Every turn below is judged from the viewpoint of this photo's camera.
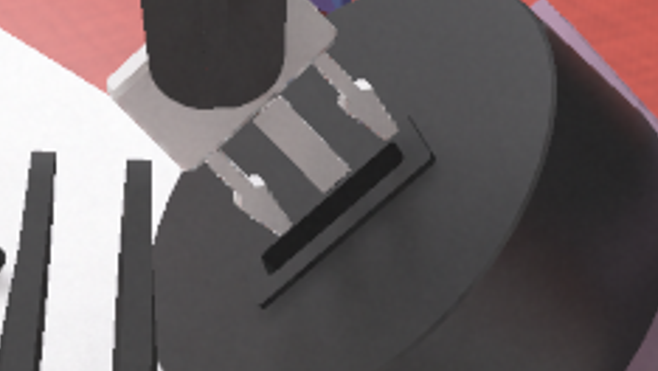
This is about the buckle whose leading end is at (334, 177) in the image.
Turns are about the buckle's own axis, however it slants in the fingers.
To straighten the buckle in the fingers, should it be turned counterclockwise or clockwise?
Clockwise
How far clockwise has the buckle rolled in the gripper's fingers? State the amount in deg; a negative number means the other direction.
-22
